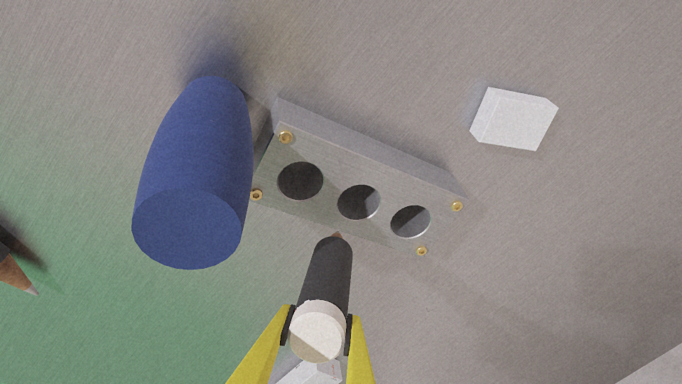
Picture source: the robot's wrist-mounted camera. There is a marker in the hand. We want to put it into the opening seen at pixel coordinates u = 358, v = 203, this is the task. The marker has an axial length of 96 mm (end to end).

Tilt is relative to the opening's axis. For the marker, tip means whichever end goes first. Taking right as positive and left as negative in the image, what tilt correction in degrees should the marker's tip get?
-7°

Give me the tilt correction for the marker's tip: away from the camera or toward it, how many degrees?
Toward the camera, 23°

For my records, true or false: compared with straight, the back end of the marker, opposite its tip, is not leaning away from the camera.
True

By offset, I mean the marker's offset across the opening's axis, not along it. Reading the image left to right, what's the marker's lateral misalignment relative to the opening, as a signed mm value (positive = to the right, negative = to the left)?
-14.1 mm

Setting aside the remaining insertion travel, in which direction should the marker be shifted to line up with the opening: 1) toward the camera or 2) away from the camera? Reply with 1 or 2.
1

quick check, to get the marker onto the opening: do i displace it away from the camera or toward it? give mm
toward the camera, 10.8 mm

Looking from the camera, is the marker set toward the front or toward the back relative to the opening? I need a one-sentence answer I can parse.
It is set toward the back.
